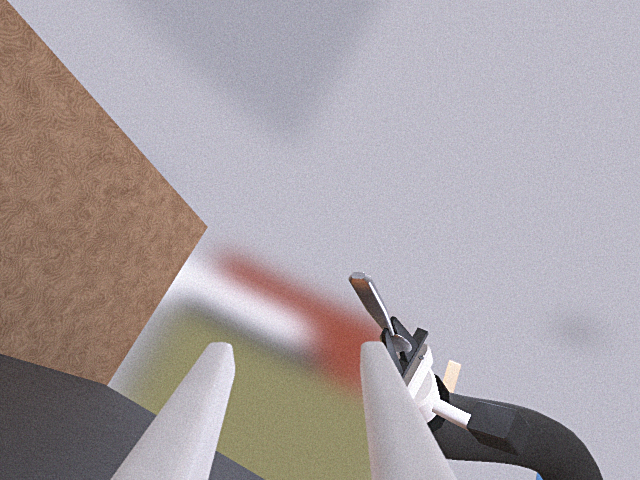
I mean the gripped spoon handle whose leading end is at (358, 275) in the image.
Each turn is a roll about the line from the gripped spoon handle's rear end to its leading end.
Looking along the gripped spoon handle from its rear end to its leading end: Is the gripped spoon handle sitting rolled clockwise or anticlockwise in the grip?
clockwise
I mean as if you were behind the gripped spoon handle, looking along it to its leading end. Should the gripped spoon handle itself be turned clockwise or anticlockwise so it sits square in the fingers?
anticlockwise
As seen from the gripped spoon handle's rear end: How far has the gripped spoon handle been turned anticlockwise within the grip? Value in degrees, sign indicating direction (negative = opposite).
-16
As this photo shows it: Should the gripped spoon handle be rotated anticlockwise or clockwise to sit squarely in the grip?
clockwise
